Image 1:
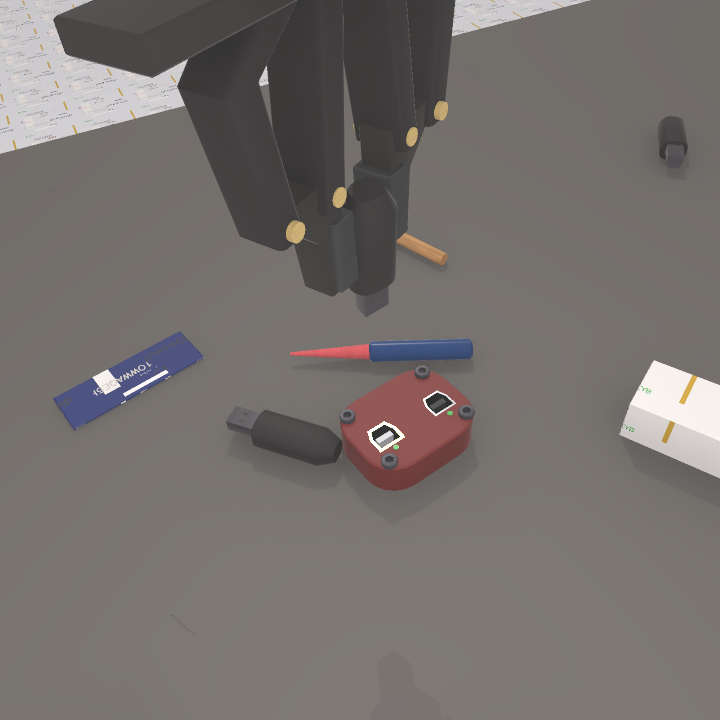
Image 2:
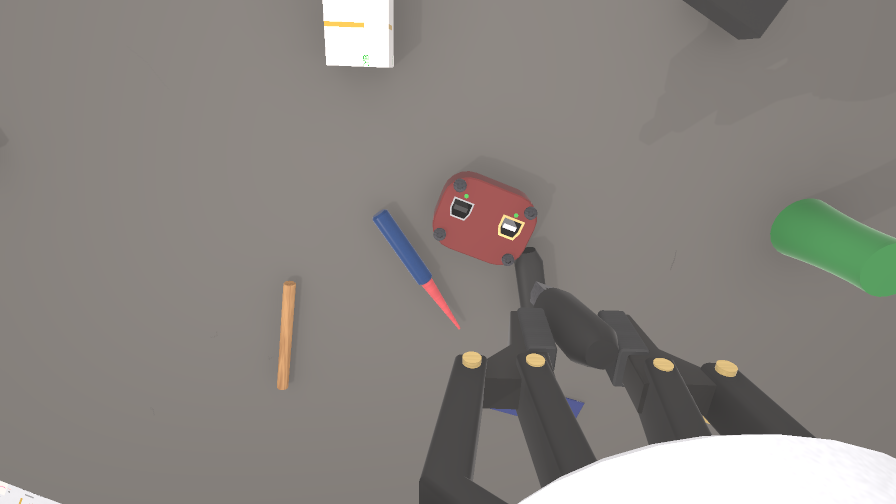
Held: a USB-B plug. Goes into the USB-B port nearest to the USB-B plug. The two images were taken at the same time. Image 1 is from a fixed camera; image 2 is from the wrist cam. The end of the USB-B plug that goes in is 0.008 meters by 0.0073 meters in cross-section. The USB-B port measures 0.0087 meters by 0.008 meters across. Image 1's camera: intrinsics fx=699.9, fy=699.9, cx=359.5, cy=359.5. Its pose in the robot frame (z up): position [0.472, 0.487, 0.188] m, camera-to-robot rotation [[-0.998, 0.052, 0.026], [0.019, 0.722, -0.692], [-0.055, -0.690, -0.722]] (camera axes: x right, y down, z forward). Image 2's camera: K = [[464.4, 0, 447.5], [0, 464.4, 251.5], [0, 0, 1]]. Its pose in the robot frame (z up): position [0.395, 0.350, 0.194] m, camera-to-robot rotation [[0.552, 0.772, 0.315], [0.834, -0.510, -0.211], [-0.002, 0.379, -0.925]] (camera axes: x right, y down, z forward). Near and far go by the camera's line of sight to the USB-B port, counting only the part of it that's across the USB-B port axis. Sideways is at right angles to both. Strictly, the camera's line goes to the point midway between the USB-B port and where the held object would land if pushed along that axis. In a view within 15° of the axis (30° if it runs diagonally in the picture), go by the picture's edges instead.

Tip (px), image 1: (369, 303)
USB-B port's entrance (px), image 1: (384, 435)
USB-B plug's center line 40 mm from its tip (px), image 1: (367, 202)
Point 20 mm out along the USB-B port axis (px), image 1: (382, 399)
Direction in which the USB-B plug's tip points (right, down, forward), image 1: [0.03, 0.54, 0.84]
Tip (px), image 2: (541, 294)
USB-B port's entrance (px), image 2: (509, 228)
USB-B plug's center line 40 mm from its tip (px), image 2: (594, 347)
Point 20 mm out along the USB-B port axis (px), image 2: (515, 243)
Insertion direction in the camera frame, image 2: [0.00, -0.38, 0.93]
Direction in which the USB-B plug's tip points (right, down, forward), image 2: [-0.15, -0.26, 0.96]
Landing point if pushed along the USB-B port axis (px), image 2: (515, 230)
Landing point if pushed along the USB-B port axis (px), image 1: (377, 440)
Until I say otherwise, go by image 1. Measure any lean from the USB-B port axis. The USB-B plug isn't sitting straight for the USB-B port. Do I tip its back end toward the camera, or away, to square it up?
Away
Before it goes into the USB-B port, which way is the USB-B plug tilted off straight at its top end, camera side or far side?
Camera side
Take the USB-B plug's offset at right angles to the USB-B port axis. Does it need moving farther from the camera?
Yes.
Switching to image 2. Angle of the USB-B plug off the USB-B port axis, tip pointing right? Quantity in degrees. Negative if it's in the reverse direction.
-11
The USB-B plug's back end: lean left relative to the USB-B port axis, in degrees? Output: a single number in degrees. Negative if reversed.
-11
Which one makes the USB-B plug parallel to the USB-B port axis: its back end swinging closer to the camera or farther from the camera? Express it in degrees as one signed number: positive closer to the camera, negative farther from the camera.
-3
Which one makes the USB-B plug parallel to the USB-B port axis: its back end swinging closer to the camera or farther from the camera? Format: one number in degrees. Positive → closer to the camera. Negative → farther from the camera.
-3
